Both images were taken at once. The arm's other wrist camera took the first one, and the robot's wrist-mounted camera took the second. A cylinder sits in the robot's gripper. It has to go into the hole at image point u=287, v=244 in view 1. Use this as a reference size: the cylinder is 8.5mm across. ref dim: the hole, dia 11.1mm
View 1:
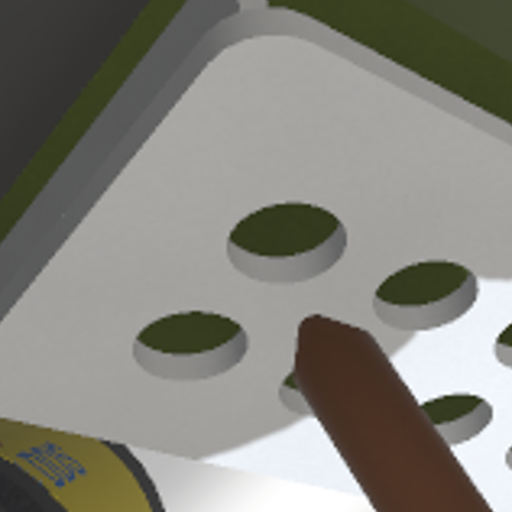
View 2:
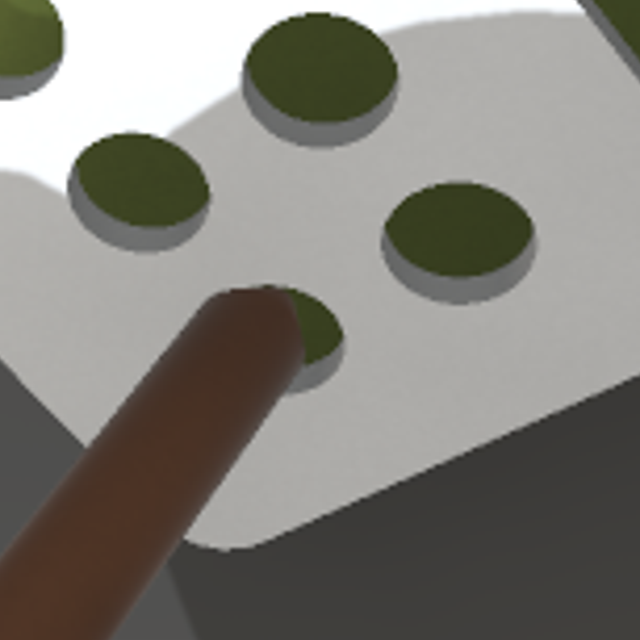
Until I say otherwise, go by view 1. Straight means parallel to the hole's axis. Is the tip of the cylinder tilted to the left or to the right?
The tip is tilted to the left.
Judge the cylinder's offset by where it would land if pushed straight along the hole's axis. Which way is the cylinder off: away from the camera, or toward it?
away
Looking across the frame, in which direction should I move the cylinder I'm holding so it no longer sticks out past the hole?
To the left.
